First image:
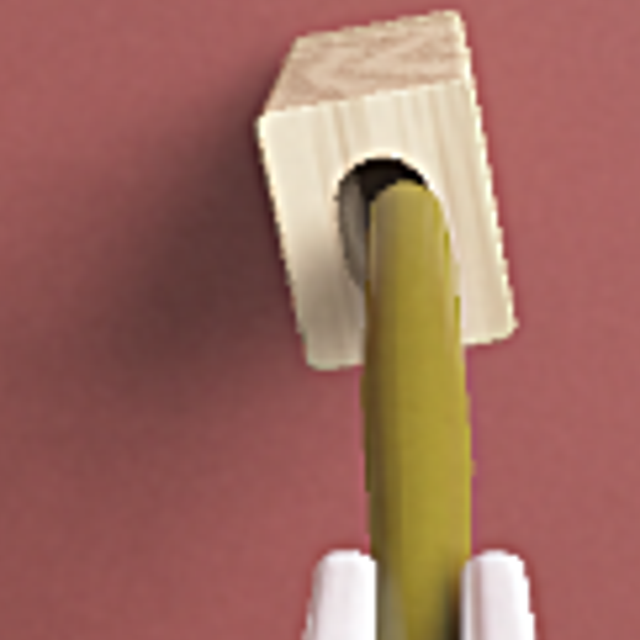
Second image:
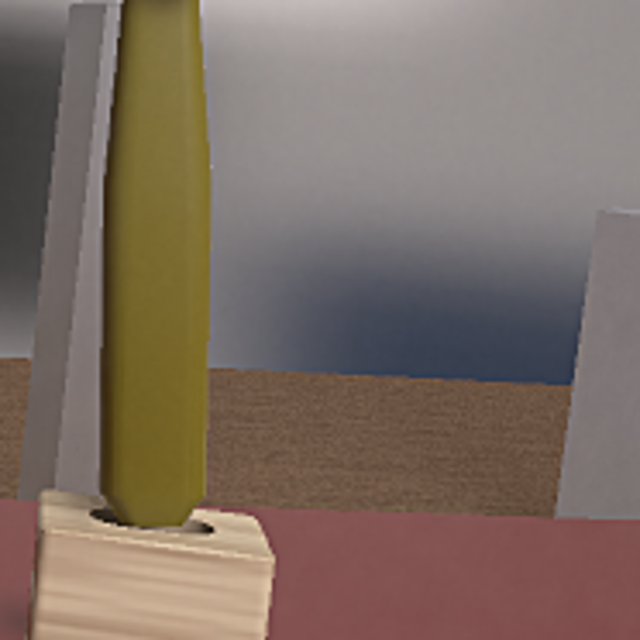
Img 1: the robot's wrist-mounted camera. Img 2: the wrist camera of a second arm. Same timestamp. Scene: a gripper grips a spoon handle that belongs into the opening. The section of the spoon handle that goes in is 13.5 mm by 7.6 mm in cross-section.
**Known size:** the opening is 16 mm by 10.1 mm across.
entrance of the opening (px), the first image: [388, 230]
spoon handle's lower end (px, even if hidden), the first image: [413, 229]
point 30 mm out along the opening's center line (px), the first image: [382, 326]
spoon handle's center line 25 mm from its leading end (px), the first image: [415, 330]
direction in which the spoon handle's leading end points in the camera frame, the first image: [-0.04, -0.41, 0.91]
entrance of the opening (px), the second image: [151, 521]
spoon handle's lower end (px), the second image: [151, 522]
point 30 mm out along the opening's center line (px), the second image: [177, 295]
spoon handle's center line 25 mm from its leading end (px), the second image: [154, 330]
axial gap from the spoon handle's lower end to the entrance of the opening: 1 mm
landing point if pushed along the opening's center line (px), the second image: [151, 526]
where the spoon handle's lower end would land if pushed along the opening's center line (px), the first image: [413, 228]
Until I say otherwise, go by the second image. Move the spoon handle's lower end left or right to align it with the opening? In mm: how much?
0 mm
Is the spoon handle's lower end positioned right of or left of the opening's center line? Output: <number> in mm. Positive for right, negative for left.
0
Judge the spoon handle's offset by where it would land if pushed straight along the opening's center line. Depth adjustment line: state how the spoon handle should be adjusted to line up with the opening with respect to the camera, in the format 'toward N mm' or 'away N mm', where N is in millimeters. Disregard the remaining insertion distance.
away 3 mm
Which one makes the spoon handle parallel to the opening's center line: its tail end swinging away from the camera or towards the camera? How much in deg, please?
0 deg
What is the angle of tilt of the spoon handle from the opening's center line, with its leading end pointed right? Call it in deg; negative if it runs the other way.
+5
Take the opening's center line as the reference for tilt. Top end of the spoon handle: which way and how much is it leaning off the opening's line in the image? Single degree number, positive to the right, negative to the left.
-5°
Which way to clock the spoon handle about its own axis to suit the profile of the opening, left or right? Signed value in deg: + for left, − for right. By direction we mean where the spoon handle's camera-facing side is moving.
+3
